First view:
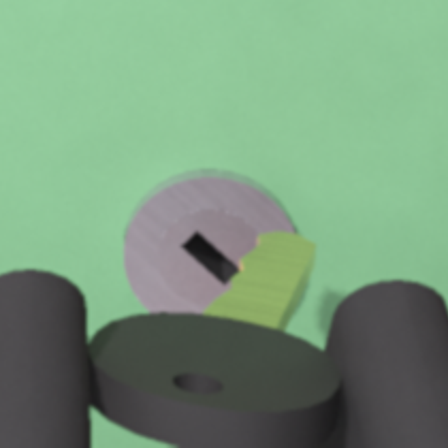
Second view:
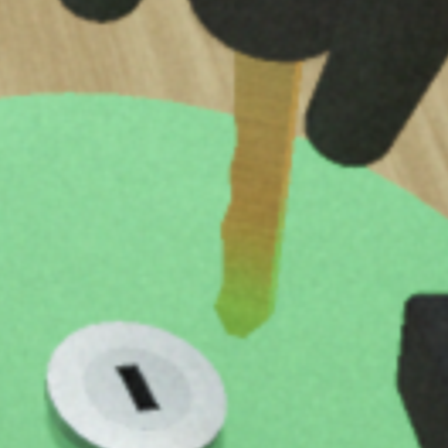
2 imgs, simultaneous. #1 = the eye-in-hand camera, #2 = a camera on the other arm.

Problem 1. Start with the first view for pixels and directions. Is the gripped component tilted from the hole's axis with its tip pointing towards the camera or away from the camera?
away
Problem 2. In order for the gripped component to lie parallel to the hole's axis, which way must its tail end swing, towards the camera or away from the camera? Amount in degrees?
14° away
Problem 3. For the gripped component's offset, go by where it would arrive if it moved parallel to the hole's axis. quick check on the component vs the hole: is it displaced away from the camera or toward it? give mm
toward the camera, 5 mm
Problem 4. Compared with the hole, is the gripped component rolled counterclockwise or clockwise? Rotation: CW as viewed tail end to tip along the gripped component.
counterclockwise
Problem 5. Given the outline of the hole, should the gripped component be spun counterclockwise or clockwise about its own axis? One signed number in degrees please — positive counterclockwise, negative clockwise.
-40
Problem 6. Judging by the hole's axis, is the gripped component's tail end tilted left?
yes
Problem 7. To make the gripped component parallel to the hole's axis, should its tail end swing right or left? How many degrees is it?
12° right
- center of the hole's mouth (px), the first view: (210, 258)
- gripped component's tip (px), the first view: (287, 243)
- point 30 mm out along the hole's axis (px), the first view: (224, 399)
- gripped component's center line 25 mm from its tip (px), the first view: (250, 309)
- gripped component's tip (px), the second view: (239, 332)
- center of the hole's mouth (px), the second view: (137, 388)
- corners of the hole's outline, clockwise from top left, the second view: (114, 366), (136, 363), (161, 409), (138, 413)
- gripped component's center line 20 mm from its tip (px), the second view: (256, 173)
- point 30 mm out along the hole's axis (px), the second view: (197, 197)
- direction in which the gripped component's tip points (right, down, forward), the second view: [-0.03, 0.89, 0.46]
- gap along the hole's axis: 9 mm
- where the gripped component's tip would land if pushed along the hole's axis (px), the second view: (220, 383)
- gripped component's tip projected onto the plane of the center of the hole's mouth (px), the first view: (279, 209)
